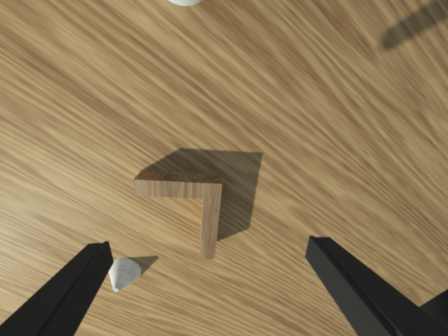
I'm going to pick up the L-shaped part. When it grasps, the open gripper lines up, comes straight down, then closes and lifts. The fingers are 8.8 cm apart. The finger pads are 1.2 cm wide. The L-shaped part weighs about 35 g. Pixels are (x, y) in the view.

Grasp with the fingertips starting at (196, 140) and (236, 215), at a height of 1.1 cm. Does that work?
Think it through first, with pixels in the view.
Way in: clear.
The fingers overlap it by 1.3 cm from their tips.
They meet a corner or a slope.
That's too steep for friction to hold.
Answer: No.
